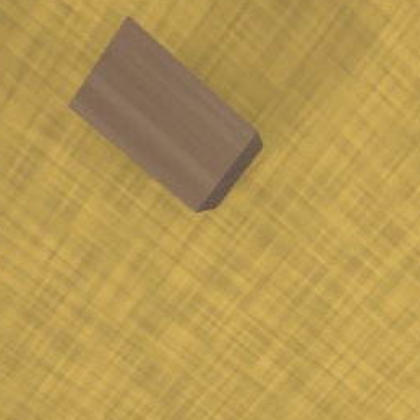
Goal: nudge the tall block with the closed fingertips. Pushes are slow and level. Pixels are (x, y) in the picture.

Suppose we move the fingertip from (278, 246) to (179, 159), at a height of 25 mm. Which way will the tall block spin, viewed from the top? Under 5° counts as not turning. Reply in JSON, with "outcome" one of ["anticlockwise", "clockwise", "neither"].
{"outcome": "clockwise"}
